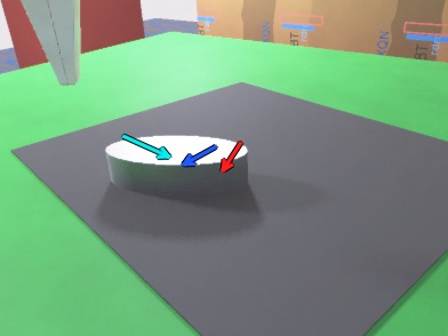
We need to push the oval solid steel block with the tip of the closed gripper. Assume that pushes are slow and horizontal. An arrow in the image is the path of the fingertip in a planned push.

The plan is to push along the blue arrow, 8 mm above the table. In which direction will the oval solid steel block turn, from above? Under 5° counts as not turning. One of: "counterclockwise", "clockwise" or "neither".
neither
